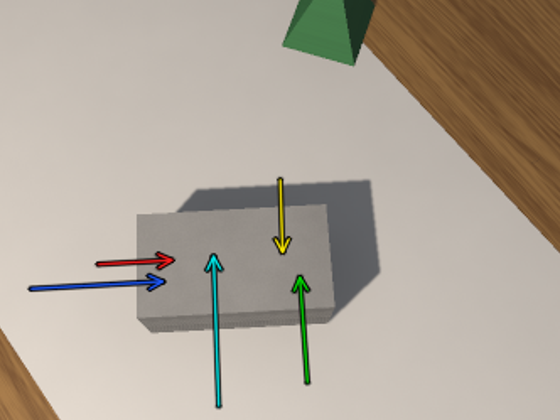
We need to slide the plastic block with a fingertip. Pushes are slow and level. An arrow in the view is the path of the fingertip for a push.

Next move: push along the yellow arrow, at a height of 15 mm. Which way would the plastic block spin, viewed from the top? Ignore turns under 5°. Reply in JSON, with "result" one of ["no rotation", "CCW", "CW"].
{"result": "CW"}
